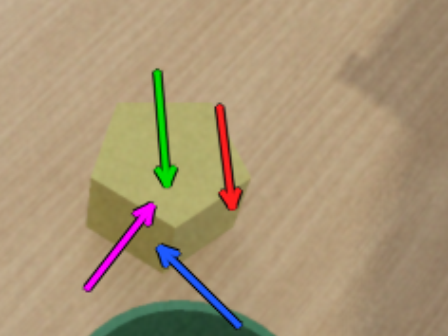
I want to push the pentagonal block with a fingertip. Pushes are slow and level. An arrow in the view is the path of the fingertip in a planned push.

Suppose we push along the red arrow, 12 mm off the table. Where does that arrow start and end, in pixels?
From [219, 107] to [232, 206]

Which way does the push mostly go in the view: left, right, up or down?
down

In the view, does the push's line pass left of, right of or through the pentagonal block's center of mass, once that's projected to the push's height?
Right of it

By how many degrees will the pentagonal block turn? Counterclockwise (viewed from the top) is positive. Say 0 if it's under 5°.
-46
